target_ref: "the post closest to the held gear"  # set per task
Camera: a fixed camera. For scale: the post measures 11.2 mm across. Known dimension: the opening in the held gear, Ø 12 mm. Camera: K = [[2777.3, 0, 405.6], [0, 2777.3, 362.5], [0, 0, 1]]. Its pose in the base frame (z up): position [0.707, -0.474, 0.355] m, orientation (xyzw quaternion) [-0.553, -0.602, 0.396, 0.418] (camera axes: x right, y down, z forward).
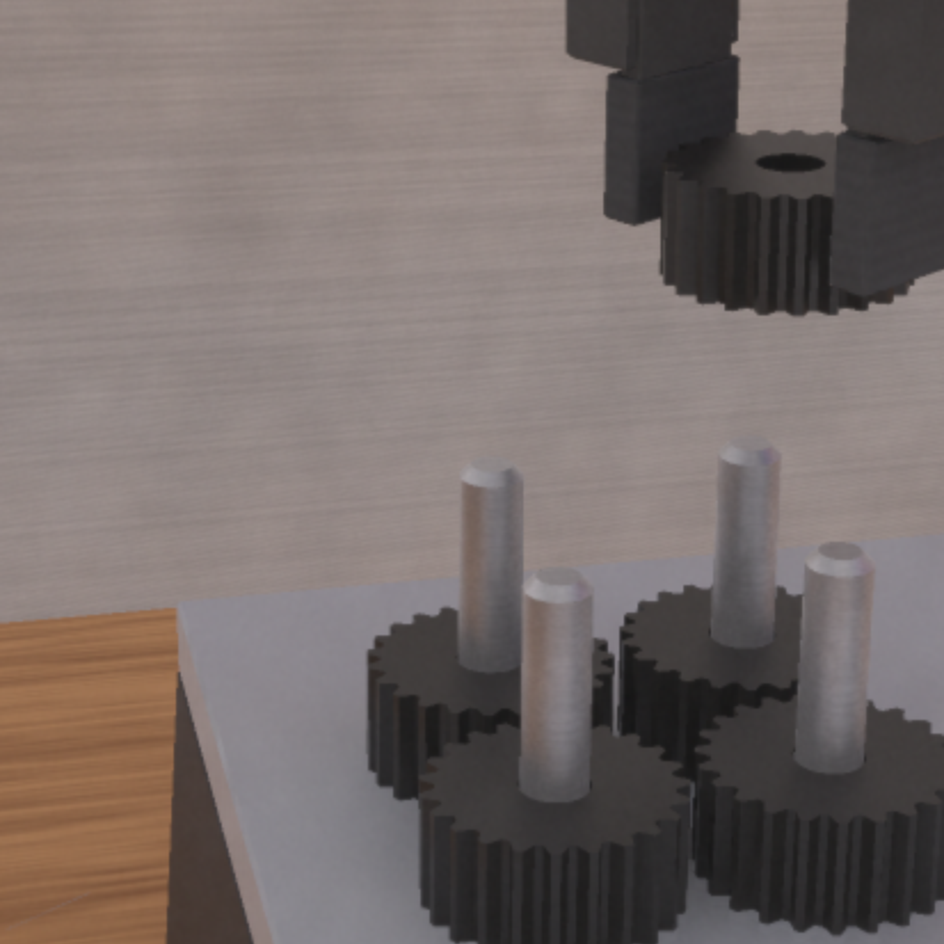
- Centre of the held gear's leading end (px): x=786, y=276
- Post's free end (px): x=750, y=443
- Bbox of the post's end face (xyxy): [729, 435, 770, 450]
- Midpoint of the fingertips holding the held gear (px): x=779, y=239
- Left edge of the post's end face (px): x=729, y=442
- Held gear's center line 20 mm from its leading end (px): x=790, y=164
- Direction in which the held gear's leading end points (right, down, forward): [0.01, 0.94, 0.34]
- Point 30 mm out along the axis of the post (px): x=757, y=280
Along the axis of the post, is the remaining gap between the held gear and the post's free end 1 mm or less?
No
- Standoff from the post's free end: 28.6 mm
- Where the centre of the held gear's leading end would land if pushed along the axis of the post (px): x=779, y=429
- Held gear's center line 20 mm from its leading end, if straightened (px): x=792, y=164
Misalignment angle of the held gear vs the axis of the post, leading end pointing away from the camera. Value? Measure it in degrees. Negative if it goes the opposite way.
-1
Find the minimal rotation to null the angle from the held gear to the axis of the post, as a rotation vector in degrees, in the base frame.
[-1, 1, 0]
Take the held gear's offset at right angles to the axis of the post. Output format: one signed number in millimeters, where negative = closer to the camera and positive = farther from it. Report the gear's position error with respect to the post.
7.1
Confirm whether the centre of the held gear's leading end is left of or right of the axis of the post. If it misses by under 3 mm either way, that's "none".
Right
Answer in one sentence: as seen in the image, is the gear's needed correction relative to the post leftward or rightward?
Its needed correction is leftward.
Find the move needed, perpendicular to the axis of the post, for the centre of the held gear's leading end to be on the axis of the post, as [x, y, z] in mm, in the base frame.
[6.5, -5.6, -0.5]
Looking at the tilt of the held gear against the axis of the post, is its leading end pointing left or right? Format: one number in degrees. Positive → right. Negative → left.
1
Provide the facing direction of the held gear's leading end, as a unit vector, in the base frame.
[0.00, 0.08, -1.00]
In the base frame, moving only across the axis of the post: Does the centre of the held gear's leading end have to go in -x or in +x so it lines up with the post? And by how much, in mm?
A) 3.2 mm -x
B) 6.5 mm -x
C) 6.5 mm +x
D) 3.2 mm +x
C
